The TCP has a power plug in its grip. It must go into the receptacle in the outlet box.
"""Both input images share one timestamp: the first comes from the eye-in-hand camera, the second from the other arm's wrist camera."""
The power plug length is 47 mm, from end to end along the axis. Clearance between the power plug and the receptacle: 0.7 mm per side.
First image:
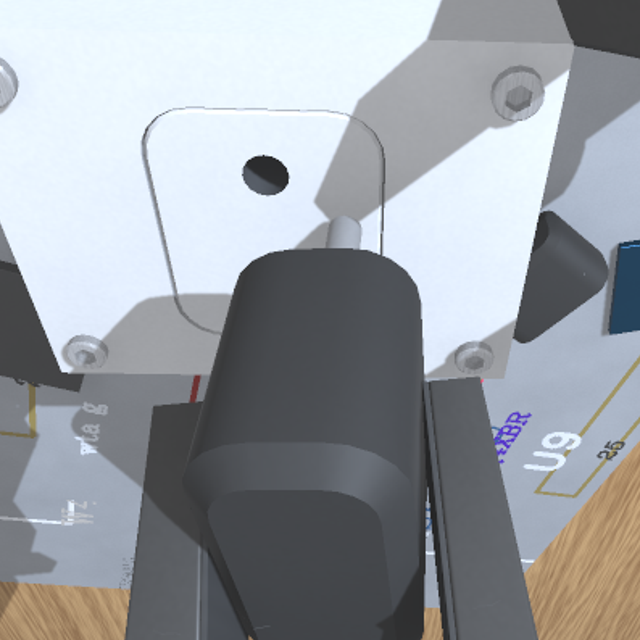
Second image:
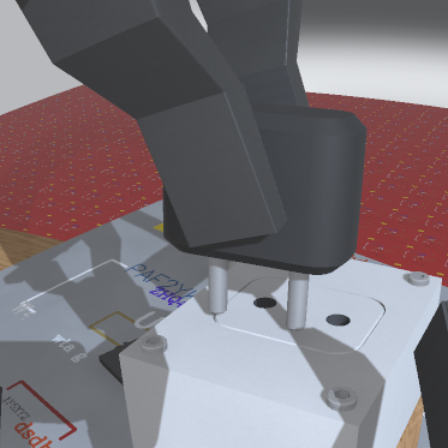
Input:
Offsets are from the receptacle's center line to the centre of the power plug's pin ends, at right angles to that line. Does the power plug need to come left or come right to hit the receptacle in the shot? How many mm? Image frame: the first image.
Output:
Left, 11.4 mm
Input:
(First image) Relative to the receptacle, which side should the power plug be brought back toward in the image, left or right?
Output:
Left
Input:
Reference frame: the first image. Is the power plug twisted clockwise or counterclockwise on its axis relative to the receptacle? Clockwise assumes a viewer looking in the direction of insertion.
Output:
counterclockwise
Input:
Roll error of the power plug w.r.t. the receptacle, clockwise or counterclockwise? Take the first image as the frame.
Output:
counterclockwise
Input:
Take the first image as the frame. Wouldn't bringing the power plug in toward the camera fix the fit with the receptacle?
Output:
Yes
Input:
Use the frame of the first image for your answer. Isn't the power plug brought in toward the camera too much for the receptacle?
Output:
No
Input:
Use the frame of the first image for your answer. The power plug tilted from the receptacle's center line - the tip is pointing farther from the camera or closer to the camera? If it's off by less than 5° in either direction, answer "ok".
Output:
ok
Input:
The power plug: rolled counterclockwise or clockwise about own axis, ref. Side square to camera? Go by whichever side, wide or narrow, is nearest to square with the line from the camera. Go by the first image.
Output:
counterclockwise
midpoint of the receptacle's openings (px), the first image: (271, 237)
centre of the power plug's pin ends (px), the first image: (352, 284)
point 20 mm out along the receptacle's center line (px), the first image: (257, 345)
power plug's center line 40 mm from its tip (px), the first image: (322, 532)
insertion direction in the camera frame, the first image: [-0.01, -0.76, 0.65]
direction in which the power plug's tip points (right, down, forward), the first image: [0.05, -0.75, 0.66]
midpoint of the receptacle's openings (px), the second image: (300, 311)
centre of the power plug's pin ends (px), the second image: (255, 318)
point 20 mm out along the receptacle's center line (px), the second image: (302, 232)
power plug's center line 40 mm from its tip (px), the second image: (262, 142)
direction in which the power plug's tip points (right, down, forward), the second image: [-0.03, 0.88, 0.47]
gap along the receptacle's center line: 1.7 mm
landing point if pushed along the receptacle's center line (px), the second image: (255, 325)
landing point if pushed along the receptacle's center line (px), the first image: (353, 276)
